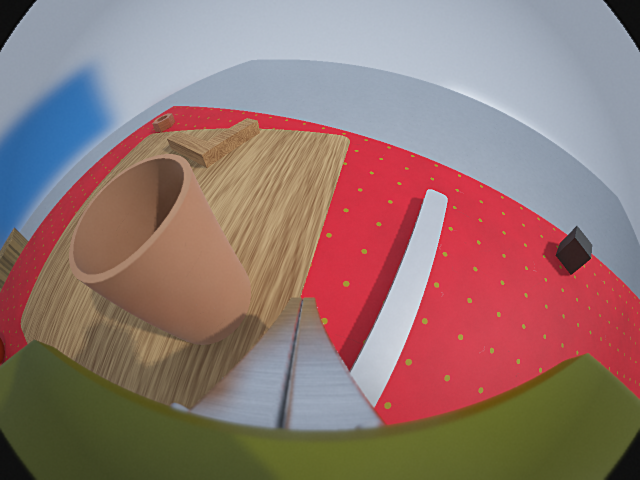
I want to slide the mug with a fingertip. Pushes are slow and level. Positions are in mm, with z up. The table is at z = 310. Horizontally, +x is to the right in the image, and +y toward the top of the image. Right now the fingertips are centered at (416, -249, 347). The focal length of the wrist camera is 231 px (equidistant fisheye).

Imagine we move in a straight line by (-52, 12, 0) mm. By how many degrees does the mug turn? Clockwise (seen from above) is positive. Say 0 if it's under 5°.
0
